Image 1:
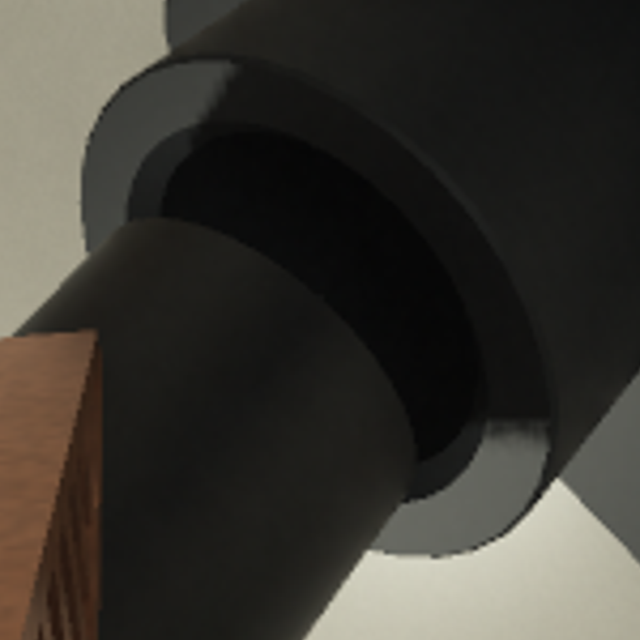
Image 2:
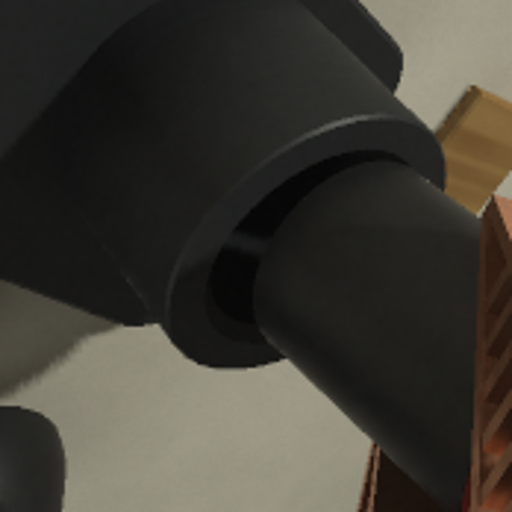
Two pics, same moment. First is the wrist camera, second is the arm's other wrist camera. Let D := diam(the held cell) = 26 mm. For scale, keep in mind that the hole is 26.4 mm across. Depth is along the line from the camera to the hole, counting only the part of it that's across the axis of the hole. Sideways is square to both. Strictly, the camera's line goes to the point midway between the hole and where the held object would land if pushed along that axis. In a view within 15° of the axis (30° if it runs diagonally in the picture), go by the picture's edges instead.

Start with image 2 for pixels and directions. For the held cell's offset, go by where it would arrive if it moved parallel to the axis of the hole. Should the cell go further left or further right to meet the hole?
left
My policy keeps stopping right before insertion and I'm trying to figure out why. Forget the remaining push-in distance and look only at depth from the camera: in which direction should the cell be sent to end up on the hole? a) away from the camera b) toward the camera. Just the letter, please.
a
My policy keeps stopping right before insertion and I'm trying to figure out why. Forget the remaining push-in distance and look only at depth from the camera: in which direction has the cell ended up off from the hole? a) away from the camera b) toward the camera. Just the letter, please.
b
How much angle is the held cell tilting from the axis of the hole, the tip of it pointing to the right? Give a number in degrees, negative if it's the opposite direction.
-7
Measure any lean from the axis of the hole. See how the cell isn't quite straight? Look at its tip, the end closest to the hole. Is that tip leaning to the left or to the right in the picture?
Left
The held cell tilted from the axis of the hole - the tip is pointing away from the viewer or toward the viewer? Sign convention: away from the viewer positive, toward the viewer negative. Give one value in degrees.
7
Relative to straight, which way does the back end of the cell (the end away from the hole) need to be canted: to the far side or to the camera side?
Far side
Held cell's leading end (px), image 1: (252,366)
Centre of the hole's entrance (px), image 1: (293,317)
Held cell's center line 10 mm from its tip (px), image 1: (161,474)
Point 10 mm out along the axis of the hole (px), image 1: (202,402)
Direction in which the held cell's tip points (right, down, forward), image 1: [0.58, -0.55, 0.60]
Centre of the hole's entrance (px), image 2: (317,250)
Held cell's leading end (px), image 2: (345,257)
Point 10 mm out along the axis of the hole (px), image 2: (365,305)
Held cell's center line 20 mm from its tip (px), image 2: (458,351)
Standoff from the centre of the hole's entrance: 3.8 mm
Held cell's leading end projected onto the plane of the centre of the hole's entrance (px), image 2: (327,237)
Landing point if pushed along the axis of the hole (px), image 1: (285,335)
